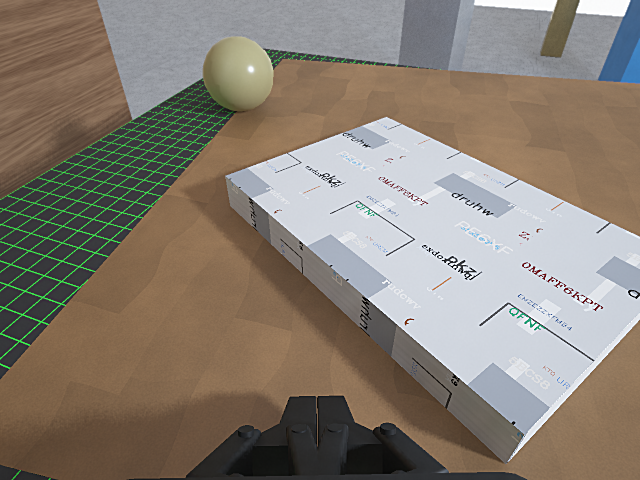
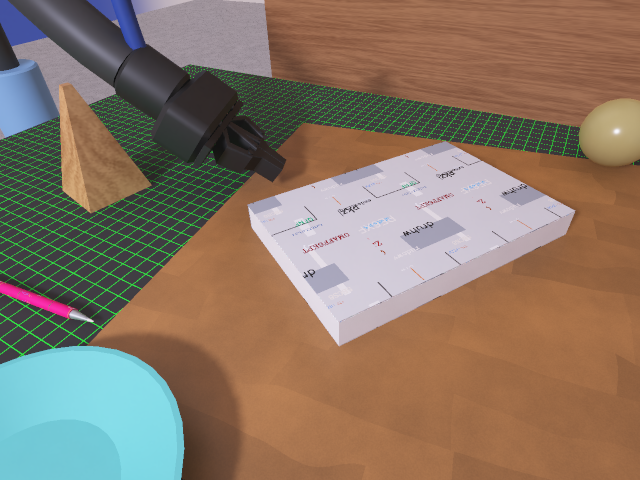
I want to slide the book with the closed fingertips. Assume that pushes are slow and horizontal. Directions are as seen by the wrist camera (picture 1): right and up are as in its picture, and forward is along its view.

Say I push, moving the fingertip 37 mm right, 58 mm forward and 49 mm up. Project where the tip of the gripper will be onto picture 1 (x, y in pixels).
(393, 271)

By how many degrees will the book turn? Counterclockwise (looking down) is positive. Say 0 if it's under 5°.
0
